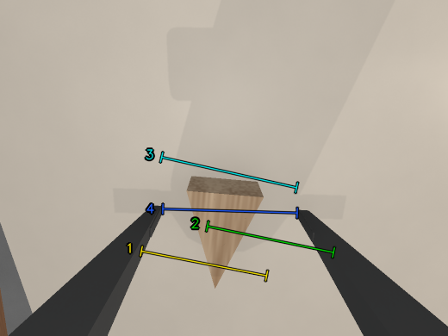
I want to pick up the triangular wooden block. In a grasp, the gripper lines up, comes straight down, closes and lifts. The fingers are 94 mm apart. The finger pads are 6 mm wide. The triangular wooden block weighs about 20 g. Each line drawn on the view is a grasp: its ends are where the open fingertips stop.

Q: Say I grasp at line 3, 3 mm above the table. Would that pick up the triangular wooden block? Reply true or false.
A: false
